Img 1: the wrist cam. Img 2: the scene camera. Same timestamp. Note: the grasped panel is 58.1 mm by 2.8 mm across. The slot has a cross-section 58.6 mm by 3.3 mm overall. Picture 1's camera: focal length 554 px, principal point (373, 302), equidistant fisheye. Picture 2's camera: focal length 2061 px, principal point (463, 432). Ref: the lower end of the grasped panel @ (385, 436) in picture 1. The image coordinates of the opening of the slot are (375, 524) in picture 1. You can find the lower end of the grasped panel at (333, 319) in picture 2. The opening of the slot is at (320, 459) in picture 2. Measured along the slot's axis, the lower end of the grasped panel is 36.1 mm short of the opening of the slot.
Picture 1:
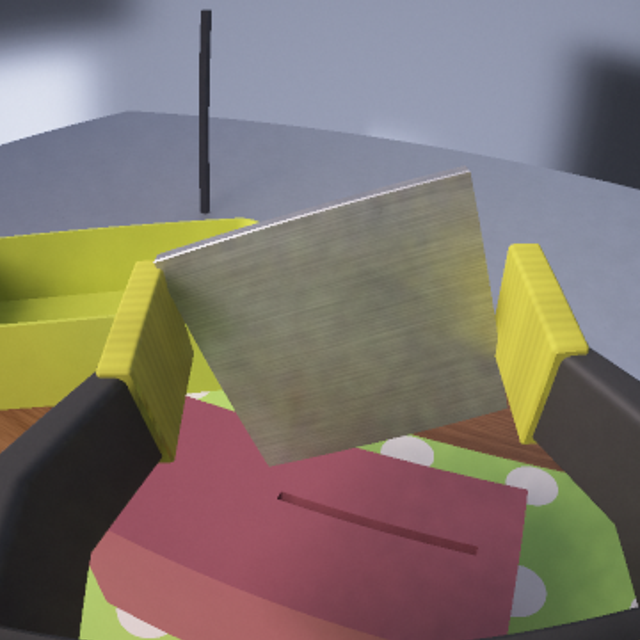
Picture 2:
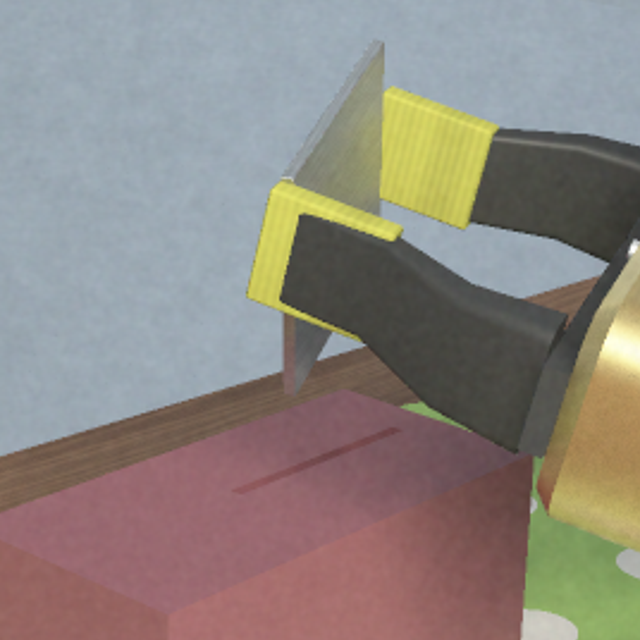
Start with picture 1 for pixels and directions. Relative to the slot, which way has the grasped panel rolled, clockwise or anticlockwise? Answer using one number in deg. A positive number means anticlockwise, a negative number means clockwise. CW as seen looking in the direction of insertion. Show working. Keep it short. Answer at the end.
Across its leading end, its midline runs from (269, 462) to (506, 404)
Matched to the slot, that would run from (278, 428) to (509, 441)
So it's rolled about 22° anticlockwise
=> 22
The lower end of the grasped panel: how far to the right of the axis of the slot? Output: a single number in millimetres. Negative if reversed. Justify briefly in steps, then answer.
Leading end at (385, 436), slot at (375, 524)
Gap along the axis ≈ 36.1 mm
Pushed straight in, it lands at (372, 531)
Its miss has a component of 1.7 px to the left
Scale that way ≈ 3.61 px/mm
Offset = 1.7 / 3.61 = 0.5 mm
=> -0.5
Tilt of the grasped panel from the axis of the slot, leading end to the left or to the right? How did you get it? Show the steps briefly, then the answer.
Leading end at (385, 436)
50 mm back along its center line: (320, 256)
If it were straight, that would be at (411, 234)
The difference has a component of 85.2 px to the left
At about 5.44 px/mm, that's 85.2 / 5.44 = 15.7 mm
Its top leans asin(15.7 / 50) = 18° that way, so its leading end points to the right
=> Right
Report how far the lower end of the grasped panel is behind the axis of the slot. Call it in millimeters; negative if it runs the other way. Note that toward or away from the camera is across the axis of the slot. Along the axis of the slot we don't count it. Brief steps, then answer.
Picture 1: leading end at (385, 436), slot at (375, 524)
Picture 2: leading end at (333, 319), slot at (320, 459)
Let g be the gap along the axis, d the offset away from picture 1's camera, and s the offset to the right in picture 1
s ≈ -0.5 mm
In picture 1 it looks 20.9 mm out along the axis: 0.63 g + 0.77 d = 20.9
In picture 2 it looks 32.8 mm out along the axis: 0.93 g + 0.19 d + 0.33 s = 32.8
Solving: g = 35.9 mm, d = -2.2 mm
=> -2.2
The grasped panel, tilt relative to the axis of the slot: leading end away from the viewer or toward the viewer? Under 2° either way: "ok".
Away
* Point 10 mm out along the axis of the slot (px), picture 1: (378, 501)
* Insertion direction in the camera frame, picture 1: [-0.08, 0.88, 0.47]
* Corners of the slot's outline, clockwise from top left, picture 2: (230, 490), (393, 426), (403, 430), (241, 494)
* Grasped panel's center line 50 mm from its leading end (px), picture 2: (334, 141)
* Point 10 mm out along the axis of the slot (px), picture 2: (321, 420)
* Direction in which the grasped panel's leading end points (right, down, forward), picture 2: [-0.05, 0.74, 0.67]
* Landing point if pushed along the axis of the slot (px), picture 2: (328, 462)
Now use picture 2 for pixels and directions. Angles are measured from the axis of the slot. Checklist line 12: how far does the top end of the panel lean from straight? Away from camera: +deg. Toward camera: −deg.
-20°
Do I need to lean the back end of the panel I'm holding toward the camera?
No.
